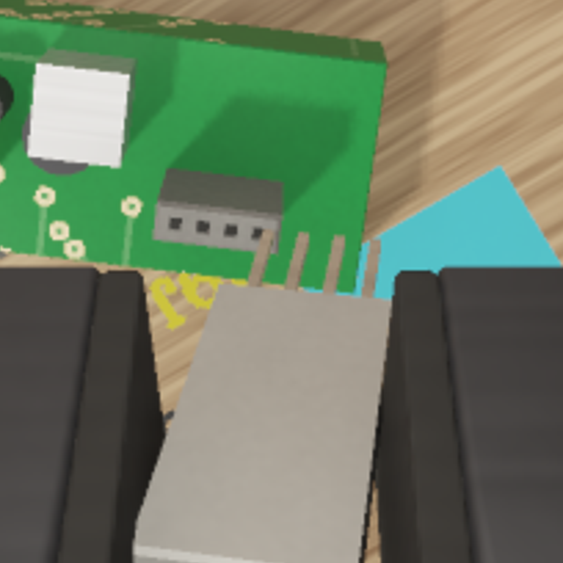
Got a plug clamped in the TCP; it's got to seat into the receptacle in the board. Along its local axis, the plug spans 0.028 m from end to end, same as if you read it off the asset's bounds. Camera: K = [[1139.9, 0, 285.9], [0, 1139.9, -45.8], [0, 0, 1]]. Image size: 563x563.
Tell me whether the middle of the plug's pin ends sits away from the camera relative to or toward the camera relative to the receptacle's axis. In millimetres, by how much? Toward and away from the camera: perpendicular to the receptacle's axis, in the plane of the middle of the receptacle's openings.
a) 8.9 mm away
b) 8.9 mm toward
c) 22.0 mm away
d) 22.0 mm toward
b
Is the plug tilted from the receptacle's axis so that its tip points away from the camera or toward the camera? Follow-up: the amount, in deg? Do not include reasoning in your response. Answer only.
toward, 13°
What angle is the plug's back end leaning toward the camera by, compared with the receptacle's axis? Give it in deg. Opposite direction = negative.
-13
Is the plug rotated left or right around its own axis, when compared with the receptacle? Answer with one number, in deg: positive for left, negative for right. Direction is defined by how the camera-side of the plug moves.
+7
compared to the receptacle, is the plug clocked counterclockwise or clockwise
counterclockwise
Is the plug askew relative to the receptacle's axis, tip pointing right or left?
right
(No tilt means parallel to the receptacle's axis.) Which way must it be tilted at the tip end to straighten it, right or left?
left
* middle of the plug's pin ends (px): x=321, y=238
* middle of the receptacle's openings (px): x=217, y=229
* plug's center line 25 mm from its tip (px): x=253, y=535
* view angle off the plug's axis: 37°
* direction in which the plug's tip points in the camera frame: [0.17, -0.38, 0.91]
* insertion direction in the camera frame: [0.01, -0.17, 0.99]
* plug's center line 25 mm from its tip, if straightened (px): x=335, y=447
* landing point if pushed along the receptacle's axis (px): x=315, y=140
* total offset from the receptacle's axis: 12.2 mm
